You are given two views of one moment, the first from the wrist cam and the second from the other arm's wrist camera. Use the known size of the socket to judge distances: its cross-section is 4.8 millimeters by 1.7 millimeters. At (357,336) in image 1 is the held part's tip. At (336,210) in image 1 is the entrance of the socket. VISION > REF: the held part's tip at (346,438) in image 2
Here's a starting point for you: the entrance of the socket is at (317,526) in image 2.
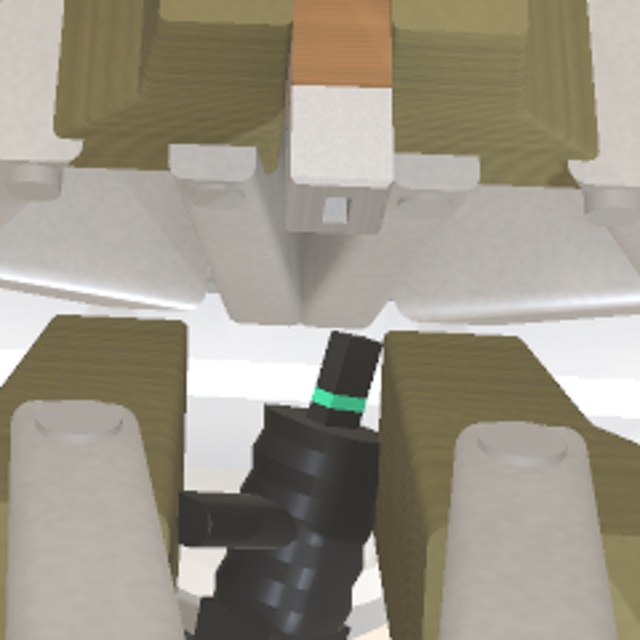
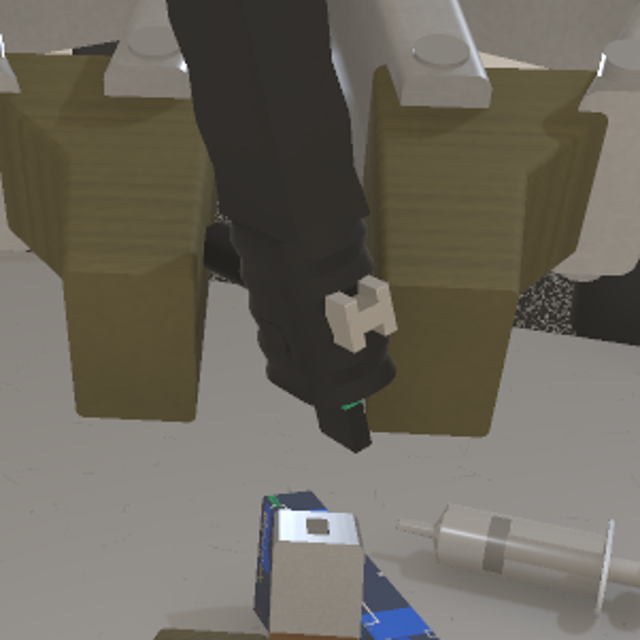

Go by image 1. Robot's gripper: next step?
Swing the held part's tail end 16 degrees right and 21 degrees towards the camera, pivoting on its tip. Roll it 32 degrees clockwise, as seen from its tail end. Move the held part 1 mm left and 3 mm towards the camera. Then push it straight in.
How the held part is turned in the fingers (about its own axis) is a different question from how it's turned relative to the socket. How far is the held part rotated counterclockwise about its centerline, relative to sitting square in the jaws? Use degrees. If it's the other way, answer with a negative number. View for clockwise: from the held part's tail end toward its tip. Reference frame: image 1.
35
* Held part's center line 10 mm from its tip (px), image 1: (315,481)
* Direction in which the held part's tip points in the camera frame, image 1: [0.30, -0.95, 0.12]
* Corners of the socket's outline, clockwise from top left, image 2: (305,517), (327,519), (329,535), (307,534)
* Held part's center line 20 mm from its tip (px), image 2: (289,199)
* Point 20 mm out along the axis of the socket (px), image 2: (330,273)
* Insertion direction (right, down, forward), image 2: [-0.04, 0.99, 0.13]
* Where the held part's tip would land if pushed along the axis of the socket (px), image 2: (340,539)
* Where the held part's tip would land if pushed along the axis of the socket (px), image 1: (357,227)
